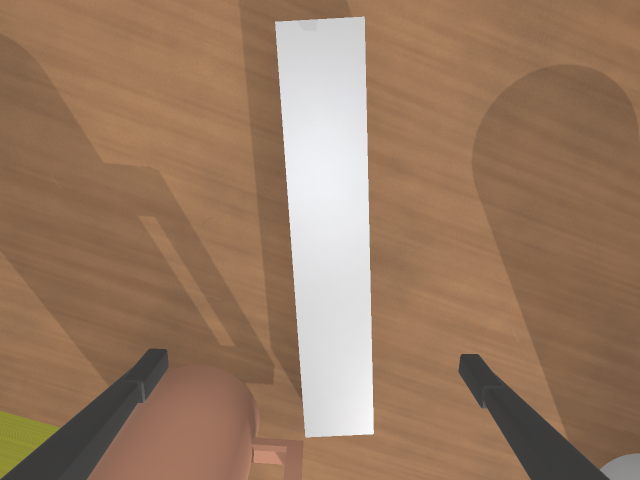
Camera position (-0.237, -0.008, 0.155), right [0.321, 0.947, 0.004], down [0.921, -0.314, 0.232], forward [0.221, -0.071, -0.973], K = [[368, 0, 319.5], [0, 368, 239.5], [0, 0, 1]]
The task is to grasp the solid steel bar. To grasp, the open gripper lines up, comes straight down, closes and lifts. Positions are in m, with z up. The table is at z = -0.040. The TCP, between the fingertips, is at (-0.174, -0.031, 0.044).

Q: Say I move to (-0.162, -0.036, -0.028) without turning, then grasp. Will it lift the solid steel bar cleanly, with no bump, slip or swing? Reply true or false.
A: false
